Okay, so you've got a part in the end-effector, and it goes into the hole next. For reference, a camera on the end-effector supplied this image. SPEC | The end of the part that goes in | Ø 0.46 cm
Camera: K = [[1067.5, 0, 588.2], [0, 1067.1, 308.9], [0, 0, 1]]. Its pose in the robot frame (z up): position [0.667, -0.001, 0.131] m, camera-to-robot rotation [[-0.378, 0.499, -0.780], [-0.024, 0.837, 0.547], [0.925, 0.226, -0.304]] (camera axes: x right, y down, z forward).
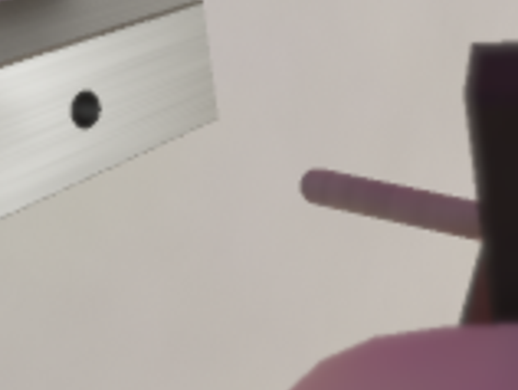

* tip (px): (303, 183)
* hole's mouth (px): (85, 109)
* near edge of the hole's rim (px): (70, 106)
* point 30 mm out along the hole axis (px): (278, 151)
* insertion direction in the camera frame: [-0.93, -0.23, 0.30]
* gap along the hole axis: 32 mm
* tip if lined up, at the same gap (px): (289, 153)
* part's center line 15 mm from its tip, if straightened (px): (407, 206)
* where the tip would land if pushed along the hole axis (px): (104, 138)
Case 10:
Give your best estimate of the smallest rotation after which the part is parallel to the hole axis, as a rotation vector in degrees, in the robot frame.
[0, 0, 0]
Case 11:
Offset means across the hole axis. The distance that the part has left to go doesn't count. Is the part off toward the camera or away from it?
away
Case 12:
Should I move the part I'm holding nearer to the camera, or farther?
I should move it nearer.
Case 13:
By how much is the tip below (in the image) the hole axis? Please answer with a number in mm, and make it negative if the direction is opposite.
+3
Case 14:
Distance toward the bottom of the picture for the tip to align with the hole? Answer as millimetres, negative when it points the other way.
-3
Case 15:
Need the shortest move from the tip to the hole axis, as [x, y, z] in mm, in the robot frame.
[1.9, -4.9, 0.0]
